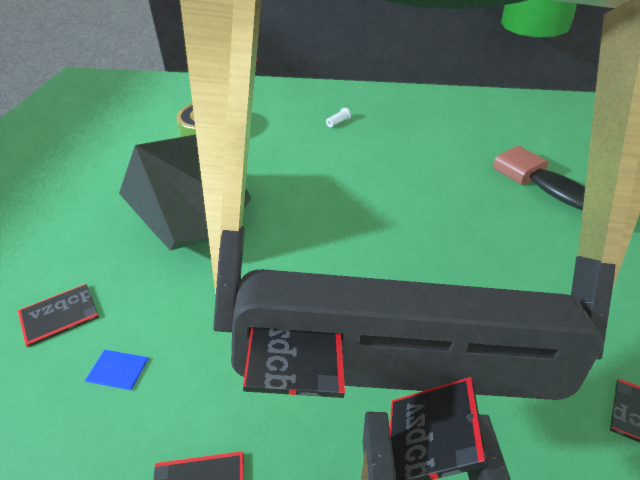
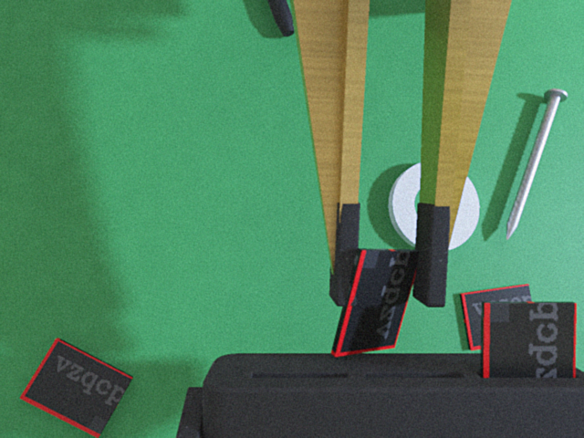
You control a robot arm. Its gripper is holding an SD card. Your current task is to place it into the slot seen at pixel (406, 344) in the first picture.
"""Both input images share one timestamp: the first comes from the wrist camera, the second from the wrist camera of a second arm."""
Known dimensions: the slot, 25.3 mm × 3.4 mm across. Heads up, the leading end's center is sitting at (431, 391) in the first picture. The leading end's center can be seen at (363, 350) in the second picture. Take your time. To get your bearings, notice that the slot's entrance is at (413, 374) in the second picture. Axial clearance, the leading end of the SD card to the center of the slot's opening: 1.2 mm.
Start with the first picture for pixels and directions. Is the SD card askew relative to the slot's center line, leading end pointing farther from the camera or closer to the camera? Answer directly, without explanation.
farther
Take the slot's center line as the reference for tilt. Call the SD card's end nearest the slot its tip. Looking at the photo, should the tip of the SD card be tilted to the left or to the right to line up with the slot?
To the left.
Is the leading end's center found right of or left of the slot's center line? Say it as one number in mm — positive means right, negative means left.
3.8
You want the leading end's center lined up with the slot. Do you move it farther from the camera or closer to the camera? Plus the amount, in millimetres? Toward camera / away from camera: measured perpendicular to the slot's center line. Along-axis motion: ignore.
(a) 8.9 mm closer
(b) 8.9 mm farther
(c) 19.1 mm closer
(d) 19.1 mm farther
c
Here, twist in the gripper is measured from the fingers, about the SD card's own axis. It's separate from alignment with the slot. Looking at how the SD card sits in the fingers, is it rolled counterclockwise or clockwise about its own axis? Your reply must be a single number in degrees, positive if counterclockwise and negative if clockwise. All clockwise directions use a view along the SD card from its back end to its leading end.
27.7
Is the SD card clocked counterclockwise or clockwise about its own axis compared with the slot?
counterclockwise
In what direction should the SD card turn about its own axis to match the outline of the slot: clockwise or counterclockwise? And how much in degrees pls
33.9° clockwise
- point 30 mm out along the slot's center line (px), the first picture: (427, 438)
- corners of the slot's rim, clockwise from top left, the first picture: (360, 335), (453, 342), (450, 351), (358, 345)
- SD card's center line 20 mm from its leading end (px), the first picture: (433, 439)
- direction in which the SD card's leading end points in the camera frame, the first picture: [0.17, -0.34, 0.92]
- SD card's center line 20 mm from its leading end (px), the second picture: (380, 289)
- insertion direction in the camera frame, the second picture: [0.00, 1.00, 0.03]
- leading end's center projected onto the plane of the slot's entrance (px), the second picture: (363, 354)
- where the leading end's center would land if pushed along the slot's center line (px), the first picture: (430, 388)
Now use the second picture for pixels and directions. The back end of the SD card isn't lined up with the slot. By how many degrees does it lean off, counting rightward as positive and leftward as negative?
+13.9°
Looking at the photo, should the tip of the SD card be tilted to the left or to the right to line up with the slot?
To the right.
